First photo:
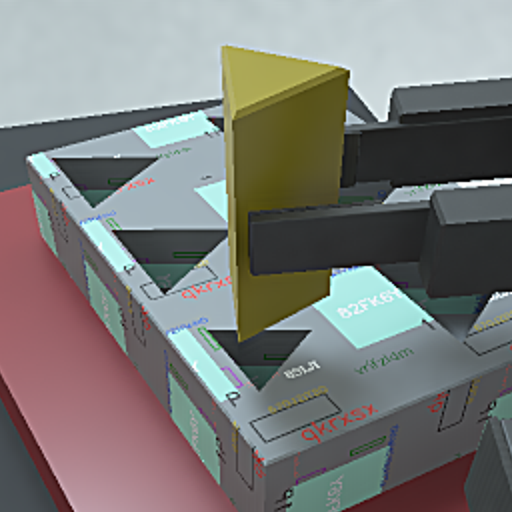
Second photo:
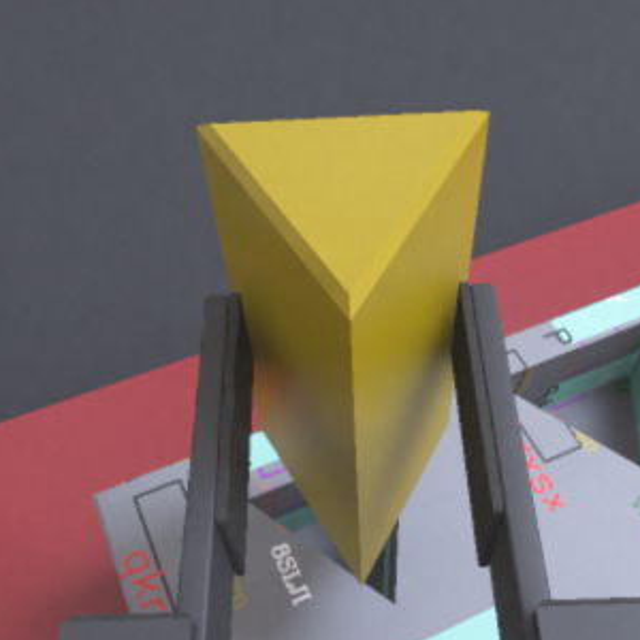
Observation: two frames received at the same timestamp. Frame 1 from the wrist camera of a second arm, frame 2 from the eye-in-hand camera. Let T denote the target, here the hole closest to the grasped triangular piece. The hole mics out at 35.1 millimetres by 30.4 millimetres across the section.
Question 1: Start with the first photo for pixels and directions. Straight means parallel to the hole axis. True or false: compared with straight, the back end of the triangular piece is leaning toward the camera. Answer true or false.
true
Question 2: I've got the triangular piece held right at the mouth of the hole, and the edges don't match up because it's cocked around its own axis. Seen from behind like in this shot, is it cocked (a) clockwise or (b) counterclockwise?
a
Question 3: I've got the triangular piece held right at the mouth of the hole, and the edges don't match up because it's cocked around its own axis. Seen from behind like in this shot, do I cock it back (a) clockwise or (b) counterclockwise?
b
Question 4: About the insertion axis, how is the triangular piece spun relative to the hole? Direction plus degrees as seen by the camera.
CW 24°
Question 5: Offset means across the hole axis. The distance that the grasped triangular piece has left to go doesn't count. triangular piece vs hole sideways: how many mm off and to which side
1.7 mm, right
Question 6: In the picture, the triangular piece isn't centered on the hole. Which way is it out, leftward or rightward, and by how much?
Rightward, 1.7 mm
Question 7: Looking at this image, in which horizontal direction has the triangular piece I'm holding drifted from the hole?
To the right.
